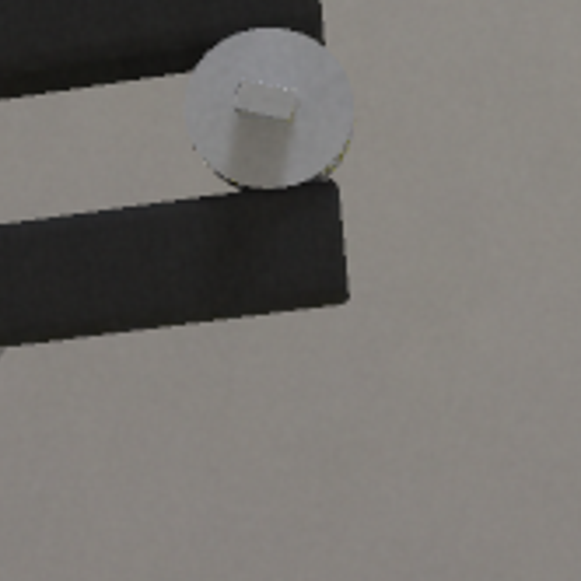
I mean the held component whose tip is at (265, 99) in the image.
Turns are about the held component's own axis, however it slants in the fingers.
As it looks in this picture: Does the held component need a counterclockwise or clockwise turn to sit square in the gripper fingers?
counterclockwise

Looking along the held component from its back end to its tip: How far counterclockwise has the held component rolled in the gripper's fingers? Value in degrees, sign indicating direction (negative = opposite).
19

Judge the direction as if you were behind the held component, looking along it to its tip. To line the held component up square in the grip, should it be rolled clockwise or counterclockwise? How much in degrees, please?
19° clockwise
